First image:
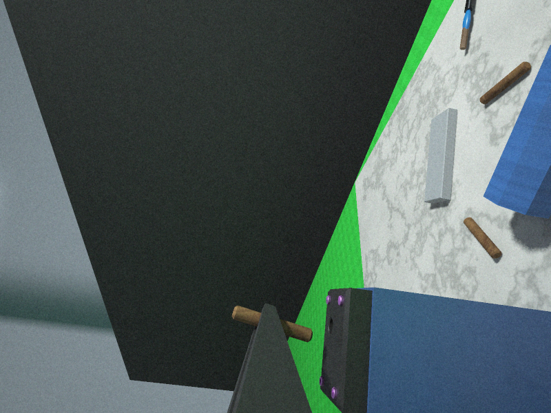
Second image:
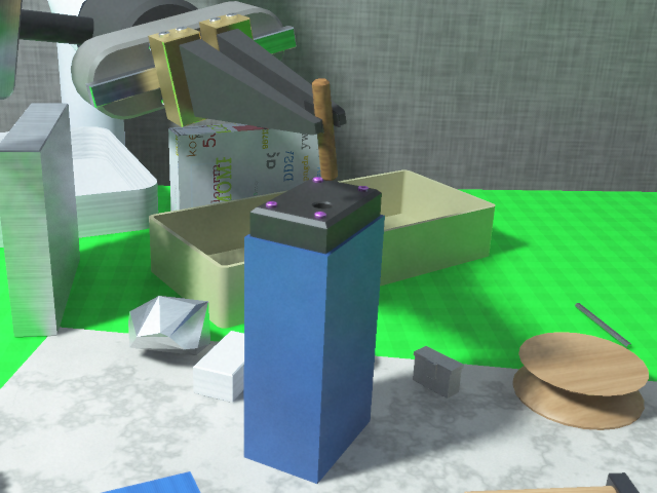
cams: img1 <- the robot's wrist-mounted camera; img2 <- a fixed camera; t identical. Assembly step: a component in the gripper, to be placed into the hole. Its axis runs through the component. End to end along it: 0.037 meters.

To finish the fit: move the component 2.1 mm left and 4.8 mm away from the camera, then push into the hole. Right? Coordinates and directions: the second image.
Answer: Not yet. That move goes the wrong way. Tilt the component's tail end 7 deg right and 7 deg away from the camera, pivoting on its tip. Move the component 2.1 mm left and 4.8 mm towards the camera. Then guide it straight in.
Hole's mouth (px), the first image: (330, 325)
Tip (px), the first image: (310, 336)
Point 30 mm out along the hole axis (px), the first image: (265, 317)
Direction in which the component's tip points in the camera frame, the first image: [0.94, 0.33, 0.09]
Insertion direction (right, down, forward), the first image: [0.98, 0.15, 0.08]
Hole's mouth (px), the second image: (322, 205)
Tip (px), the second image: (329, 178)
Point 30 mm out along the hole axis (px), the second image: (326, 123)
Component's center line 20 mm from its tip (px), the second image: (324, 126)
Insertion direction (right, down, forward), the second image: [-0.04, 0.93, 0.38]
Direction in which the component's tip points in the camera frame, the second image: [0.09, 0.87, 0.49]
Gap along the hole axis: 8.6 mm
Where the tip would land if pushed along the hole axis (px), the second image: (328, 201)
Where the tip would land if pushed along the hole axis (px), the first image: (329, 338)
